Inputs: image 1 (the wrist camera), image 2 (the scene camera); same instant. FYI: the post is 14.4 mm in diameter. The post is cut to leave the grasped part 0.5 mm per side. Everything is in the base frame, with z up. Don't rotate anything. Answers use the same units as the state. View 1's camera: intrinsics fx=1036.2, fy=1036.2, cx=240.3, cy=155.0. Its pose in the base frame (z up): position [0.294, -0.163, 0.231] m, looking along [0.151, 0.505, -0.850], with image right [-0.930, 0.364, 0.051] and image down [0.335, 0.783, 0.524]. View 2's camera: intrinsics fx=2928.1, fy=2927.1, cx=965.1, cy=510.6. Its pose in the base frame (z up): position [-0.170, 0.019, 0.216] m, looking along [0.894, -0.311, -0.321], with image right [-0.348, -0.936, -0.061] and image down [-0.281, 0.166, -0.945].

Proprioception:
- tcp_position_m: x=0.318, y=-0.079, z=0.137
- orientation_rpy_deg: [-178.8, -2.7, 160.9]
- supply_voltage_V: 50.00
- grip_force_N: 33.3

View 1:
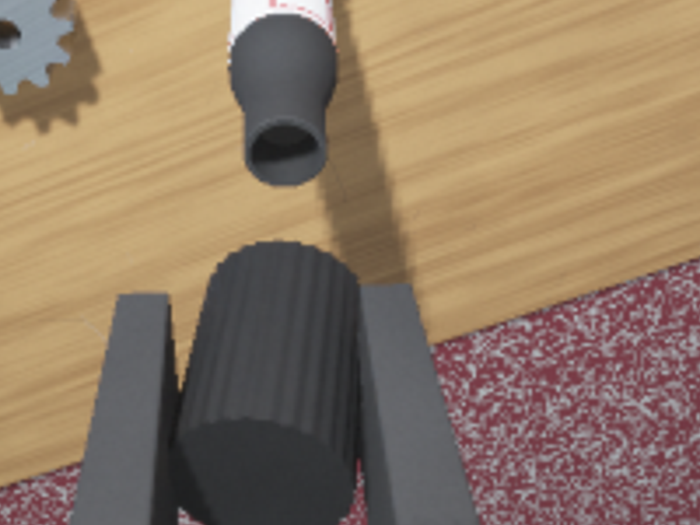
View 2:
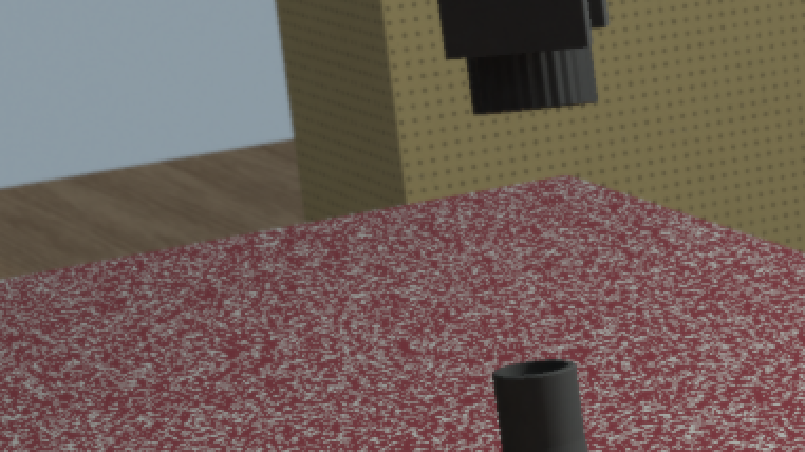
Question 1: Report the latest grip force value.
33.3 N

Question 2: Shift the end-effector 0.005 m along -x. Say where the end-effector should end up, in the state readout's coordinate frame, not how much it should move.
x=0.313, y=-0.079, z=0.137
